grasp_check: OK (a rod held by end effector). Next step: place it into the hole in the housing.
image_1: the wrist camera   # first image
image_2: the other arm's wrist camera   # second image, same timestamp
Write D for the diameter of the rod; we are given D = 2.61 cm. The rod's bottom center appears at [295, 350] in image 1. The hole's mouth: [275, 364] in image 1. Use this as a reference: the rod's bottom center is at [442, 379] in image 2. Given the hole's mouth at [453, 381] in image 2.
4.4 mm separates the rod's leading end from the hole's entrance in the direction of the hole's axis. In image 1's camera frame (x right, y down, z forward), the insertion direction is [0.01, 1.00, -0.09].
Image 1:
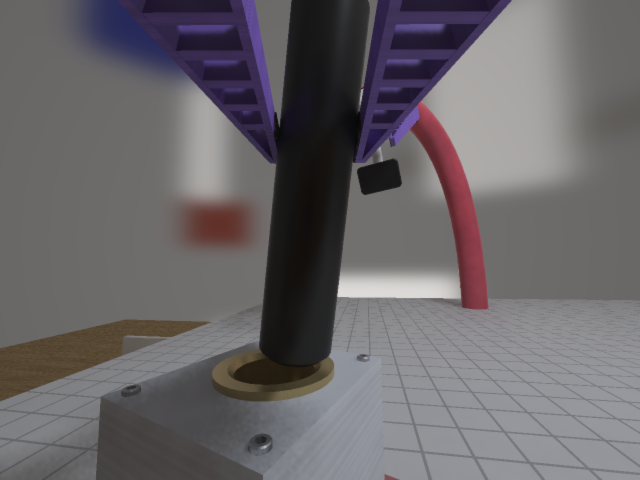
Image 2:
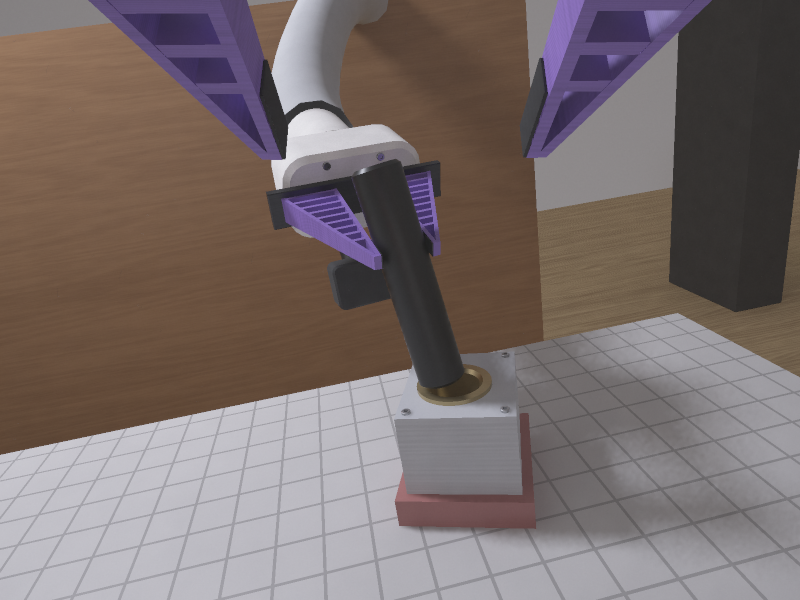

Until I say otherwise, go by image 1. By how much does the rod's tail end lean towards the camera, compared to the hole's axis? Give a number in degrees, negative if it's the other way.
+10
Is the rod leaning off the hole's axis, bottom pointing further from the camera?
yes
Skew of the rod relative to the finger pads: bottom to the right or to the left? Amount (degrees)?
left, 7°
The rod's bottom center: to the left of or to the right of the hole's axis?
right
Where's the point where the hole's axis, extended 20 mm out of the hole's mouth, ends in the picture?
[275, 307]
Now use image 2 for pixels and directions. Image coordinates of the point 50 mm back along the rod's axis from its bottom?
[415, 295]
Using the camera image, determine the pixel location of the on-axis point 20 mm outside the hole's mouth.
[449, 349]
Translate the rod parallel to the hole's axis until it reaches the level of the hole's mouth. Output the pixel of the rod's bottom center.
[443, 386]
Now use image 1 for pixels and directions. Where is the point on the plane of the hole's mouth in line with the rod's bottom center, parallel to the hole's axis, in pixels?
[295, 363]
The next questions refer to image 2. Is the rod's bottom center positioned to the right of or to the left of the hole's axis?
left
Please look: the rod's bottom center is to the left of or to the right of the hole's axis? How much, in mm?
left, 6.0 mm
